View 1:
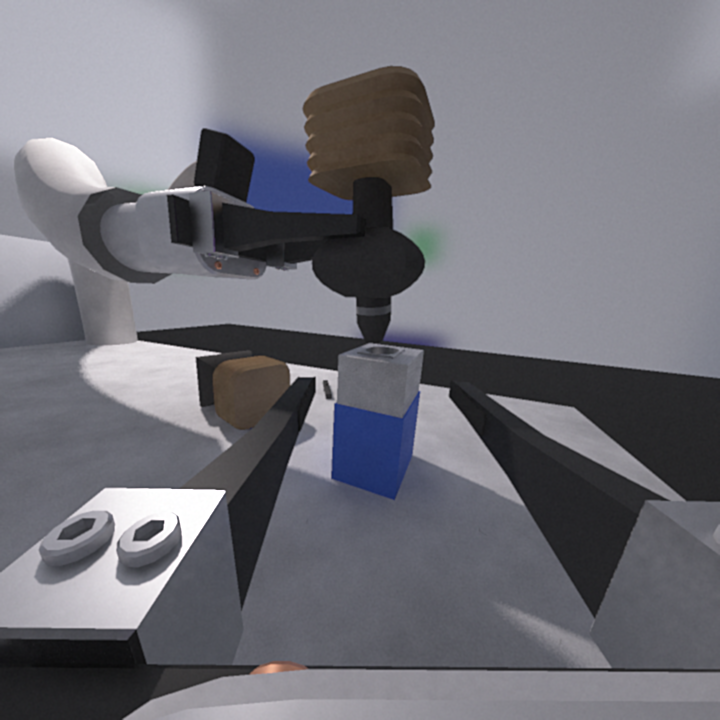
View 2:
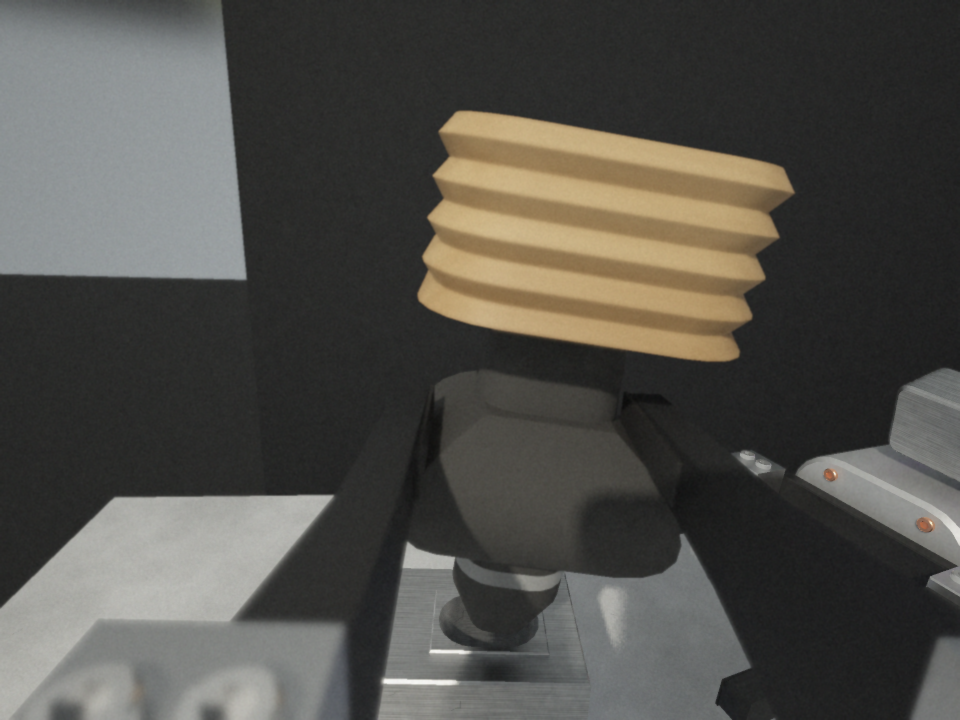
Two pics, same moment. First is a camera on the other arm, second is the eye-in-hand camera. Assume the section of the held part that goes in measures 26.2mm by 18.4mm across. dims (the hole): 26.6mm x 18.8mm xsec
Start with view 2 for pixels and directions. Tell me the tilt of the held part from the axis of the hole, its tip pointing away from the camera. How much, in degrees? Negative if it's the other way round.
2.0
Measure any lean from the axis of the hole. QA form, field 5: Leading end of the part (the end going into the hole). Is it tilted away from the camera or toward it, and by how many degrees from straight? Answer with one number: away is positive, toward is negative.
2.0°
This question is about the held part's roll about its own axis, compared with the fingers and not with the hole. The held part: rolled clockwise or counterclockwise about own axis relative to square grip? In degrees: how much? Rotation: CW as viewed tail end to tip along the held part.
0.2 degrees clockwise
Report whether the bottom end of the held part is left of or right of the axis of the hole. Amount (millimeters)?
2.0 mm right
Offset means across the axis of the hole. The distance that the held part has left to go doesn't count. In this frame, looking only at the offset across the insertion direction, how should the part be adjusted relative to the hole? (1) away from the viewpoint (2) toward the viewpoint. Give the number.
1
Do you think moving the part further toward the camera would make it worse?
Yes
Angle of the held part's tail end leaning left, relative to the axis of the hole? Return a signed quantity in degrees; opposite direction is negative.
-7.3
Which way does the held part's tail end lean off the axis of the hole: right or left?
Right
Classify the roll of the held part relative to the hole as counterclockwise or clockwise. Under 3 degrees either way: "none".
none
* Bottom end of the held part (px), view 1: (374, 340)
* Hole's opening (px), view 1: (382, 350)
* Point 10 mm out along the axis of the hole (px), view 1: (383, 334)
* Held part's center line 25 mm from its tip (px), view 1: (373, 299)
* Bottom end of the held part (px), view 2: (496, 617)
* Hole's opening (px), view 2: (488, 619)
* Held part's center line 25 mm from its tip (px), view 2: (514, 536)
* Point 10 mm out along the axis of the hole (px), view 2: (490, 587)
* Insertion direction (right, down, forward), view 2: [-0.04, 0.95, 0.30]
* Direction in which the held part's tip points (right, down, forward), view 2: [-0.16, 0.93, 0.33]
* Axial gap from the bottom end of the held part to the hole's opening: 5.6 mm
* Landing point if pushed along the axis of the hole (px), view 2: (495, 635)
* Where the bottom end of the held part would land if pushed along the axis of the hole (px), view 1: (373, 349)
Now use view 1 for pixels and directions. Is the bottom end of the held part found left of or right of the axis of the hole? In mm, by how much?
5.6 mm left
